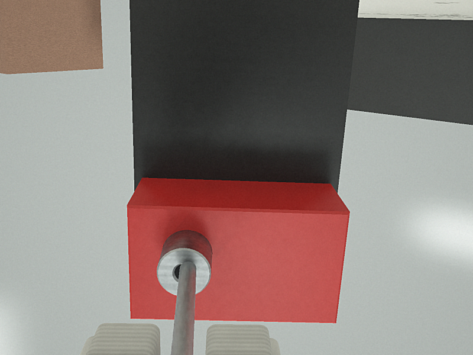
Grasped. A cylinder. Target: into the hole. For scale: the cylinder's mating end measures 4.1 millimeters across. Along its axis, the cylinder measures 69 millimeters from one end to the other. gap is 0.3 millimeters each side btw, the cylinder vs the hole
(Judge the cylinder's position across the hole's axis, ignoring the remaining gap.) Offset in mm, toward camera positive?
1.6 mm
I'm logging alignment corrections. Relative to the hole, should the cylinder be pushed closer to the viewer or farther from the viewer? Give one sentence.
It should be pushed farther from the viewer.
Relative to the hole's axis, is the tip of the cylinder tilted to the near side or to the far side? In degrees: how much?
Near side, 1.3°
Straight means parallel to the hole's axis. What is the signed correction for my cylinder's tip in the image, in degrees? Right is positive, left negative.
2.4°
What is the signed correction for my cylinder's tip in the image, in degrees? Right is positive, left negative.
2.4°
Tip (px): (188, 268)
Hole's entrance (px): (183, 273)
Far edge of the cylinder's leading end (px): (186, 276)
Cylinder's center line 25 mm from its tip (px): (183, 335)
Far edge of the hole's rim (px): (182, 281)
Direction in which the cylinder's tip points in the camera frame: [-0.06, -0.33, 0.94]
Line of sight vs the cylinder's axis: 30.4°
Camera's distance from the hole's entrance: 11.7 cm
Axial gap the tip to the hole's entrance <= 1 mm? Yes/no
Yes
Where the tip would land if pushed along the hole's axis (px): (188, 268)
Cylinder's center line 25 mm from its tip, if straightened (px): (178, 332)
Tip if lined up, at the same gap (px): (183, 274)
